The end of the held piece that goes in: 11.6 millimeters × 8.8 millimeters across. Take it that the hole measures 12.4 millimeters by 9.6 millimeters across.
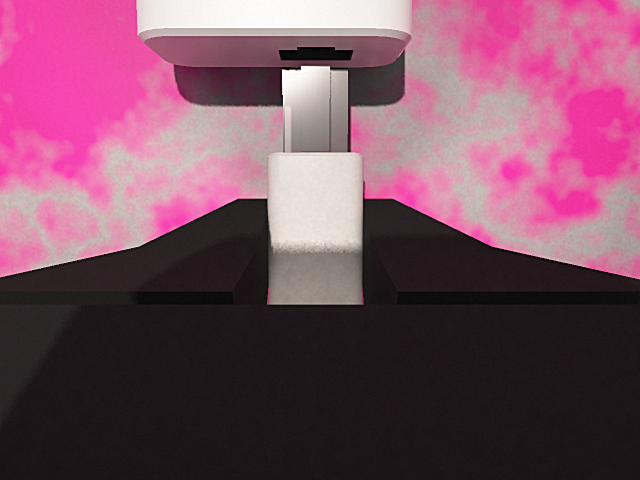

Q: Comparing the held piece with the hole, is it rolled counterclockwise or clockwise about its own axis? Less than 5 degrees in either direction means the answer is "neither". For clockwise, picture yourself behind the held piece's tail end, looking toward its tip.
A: neither
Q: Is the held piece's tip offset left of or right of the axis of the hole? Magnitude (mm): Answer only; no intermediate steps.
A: 0 mm
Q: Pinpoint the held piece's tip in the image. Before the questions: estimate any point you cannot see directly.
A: (315, 71)
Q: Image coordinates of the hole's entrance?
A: (315, 55)
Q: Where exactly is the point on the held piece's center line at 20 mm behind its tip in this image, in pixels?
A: (315, 181)
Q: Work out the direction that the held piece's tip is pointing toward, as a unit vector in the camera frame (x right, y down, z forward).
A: [0.00, -0.99, -0.11]
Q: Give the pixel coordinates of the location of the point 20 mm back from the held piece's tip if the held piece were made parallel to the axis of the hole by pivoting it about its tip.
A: (315, 181)
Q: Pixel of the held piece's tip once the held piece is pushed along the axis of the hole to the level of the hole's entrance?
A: (315, 56)
